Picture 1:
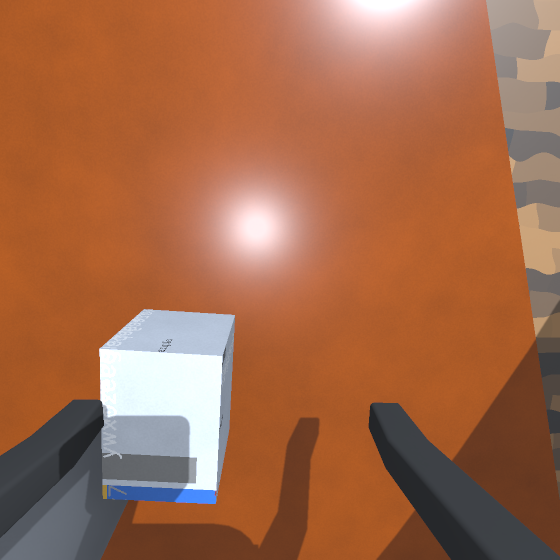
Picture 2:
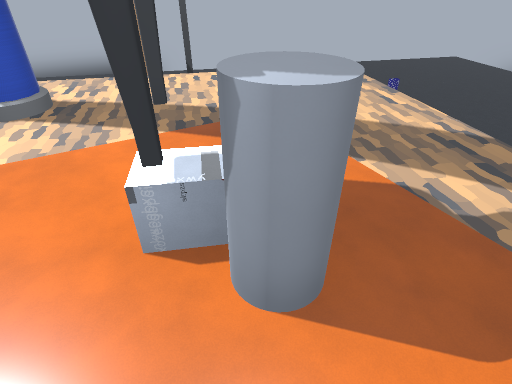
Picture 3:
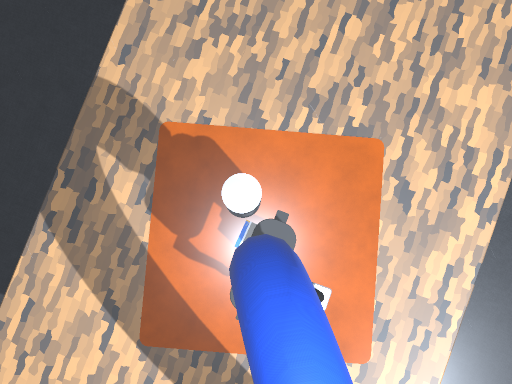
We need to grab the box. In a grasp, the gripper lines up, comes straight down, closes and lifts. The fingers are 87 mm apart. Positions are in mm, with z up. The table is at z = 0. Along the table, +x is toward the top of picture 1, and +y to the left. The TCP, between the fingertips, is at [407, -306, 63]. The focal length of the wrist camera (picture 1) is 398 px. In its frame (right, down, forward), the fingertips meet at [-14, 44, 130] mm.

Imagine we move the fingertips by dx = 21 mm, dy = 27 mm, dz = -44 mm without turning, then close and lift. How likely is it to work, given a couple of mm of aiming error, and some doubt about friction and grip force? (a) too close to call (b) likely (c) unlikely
c

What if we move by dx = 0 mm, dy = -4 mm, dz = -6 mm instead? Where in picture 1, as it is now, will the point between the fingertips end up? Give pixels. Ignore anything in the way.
[251, 405]

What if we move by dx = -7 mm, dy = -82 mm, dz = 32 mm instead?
[546, 503]

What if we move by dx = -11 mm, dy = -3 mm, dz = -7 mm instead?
[247, 431]

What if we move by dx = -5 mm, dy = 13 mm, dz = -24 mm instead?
[209, 395]
